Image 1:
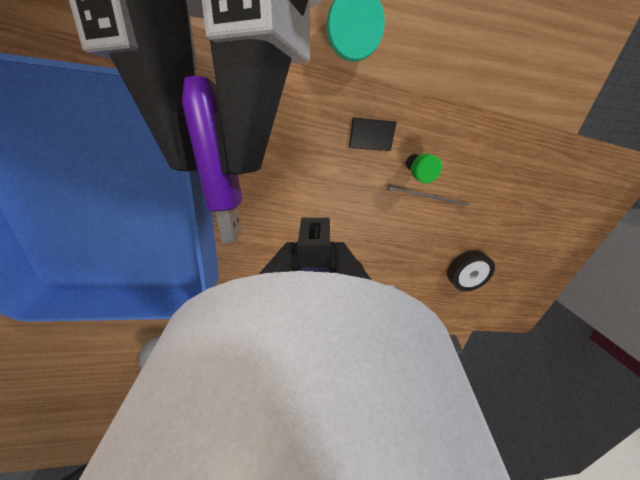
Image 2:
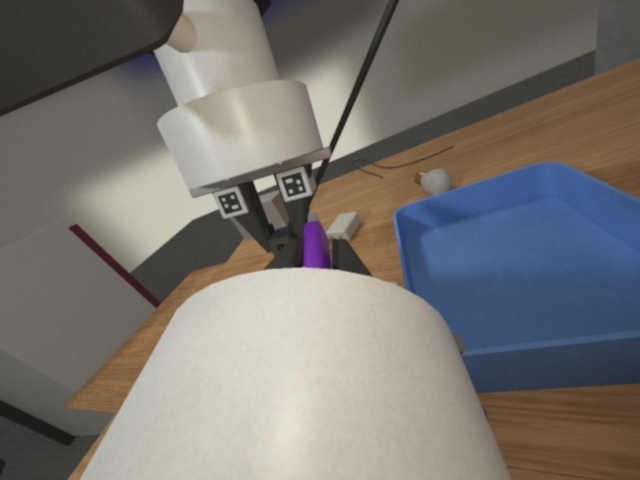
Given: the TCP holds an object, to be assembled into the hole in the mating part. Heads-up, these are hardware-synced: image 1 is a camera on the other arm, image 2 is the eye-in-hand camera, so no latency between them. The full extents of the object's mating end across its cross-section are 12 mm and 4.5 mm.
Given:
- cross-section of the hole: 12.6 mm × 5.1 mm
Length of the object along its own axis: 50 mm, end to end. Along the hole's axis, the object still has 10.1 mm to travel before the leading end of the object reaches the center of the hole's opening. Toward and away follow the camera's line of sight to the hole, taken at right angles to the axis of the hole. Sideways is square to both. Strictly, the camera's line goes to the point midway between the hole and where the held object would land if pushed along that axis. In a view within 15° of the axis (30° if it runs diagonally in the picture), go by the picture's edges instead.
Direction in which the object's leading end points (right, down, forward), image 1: [0.06, 0.93, 0.36]

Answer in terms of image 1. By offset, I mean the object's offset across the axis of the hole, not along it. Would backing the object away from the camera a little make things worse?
No

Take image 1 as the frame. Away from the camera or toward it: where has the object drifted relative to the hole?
Toward it
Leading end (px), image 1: x=232, y=237
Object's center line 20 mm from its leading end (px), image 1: x=221, y=182
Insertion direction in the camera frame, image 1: [0.00, 0.79, 0.61]
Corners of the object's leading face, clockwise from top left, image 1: x=230, y=232, x=242, y=231, x=235, y=243, x=221, y=244

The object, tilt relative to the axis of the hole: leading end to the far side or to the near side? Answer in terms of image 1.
Near side
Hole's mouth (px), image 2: x=283, y=253
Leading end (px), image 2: x=315, y=220
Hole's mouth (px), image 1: x=314, y=230
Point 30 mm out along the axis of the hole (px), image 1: x=312, y=166
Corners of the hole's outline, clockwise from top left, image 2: x=276, y=245, x=283, y=243, x=290, y=260, x=282, y=262
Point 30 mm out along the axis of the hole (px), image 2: x=269, y=277

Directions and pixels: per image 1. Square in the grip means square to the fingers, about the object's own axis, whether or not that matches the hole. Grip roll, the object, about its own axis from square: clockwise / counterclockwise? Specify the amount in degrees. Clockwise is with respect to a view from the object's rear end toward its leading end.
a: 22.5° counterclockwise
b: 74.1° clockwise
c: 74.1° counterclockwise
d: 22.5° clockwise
a
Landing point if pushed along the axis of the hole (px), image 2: x=317, y=215

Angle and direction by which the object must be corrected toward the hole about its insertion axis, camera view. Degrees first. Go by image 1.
6.2° clockwise

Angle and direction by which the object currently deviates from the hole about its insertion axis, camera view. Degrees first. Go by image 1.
6.2° counterclockwise
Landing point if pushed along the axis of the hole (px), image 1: x=238, y=257

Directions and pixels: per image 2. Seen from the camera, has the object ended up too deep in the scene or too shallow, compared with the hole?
Too shallow

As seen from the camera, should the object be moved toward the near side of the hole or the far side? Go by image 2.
far
